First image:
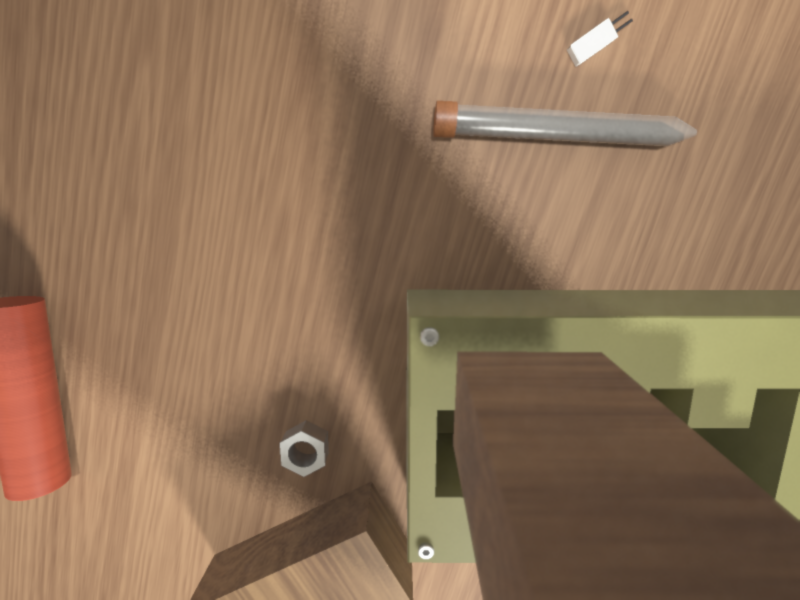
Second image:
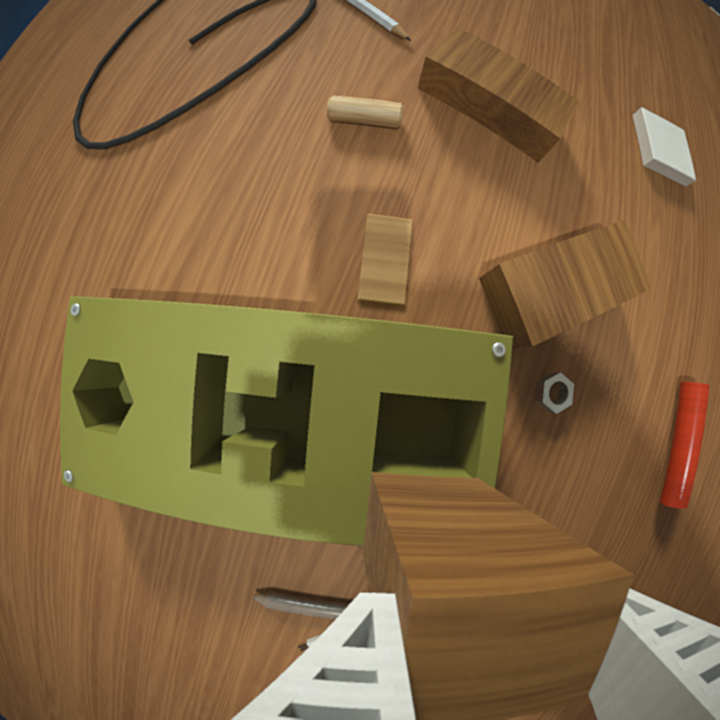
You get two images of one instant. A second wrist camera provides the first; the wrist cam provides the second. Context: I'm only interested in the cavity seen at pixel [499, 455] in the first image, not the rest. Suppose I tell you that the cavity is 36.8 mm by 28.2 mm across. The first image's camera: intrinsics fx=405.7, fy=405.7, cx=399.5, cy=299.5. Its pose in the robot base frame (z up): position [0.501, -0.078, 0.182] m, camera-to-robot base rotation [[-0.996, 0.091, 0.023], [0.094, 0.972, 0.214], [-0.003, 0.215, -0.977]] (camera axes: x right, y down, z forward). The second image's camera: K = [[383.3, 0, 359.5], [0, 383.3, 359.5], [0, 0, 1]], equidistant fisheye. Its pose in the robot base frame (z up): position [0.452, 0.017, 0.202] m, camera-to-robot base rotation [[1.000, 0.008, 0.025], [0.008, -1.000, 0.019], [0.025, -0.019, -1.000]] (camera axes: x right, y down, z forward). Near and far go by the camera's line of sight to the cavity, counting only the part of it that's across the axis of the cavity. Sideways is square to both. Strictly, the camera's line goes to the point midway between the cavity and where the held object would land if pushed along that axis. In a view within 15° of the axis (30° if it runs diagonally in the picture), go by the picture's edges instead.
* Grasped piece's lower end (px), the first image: [524, 399]
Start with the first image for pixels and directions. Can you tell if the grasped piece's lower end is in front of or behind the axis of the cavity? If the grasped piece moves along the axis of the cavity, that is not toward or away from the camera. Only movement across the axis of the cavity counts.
In front
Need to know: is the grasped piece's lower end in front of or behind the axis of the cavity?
In front
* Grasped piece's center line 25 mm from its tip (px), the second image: [440, 544]
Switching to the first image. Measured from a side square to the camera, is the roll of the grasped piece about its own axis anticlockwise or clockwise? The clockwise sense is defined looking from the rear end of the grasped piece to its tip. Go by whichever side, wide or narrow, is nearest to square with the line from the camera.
Clockwise
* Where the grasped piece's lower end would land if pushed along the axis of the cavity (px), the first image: [512, 380]
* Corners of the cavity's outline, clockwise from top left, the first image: [436, 409], [568, 410], [559, 497], [435, 497]
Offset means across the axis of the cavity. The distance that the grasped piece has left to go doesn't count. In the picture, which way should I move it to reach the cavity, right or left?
left
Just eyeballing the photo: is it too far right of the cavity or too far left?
It's too far right.
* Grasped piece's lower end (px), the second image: [421, 514]
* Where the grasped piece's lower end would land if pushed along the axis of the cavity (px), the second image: [415, 502]
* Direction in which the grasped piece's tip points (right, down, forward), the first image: [0.01, -0.27, 0.96]
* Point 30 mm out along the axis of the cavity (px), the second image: [453, 459]
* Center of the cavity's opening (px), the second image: [430, 438]
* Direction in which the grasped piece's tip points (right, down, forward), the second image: [-0.04, 0.08, 1.00]
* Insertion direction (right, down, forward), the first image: [0.00, -0.21, 0.98]
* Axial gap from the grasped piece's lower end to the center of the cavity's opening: 12 mm
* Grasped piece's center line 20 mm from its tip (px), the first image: [553, 451]
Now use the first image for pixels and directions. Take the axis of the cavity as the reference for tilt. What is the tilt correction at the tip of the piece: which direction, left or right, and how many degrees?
Left, 2°
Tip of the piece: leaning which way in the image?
Right
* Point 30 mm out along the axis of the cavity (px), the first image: [533, 536]
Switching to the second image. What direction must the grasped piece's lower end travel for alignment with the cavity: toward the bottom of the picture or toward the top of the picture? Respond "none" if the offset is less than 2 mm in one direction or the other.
Up
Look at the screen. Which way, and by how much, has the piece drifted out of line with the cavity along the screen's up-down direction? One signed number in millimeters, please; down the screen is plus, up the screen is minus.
+23 mm
